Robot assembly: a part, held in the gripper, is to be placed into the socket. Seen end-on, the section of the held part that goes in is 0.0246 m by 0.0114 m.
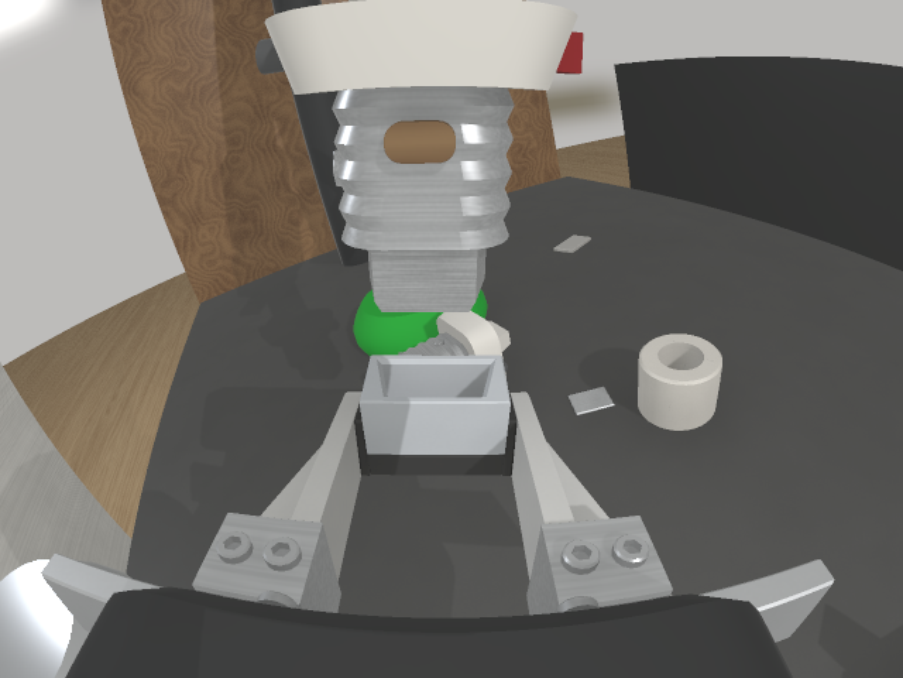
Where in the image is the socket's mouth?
[435, 376]
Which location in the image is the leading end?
[426, 300]
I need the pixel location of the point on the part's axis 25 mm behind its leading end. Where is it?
[424, 179]
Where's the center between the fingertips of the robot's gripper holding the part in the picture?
[421, 17]
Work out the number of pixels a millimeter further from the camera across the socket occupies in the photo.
2.7
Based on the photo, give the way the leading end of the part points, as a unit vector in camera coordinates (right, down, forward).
[0.00, 0.85, 0.52]
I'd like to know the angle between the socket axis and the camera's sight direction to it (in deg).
53.3
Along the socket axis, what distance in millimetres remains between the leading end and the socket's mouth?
18.2 mm
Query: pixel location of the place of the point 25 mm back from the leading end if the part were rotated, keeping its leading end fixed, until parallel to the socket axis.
[424, 179]
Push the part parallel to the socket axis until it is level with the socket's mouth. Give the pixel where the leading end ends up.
[428, 372]
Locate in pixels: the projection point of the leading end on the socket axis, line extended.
[434, 304]
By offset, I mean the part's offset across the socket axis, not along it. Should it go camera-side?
Yes.
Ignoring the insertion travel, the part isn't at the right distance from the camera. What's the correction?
Bring it closer to the camera.
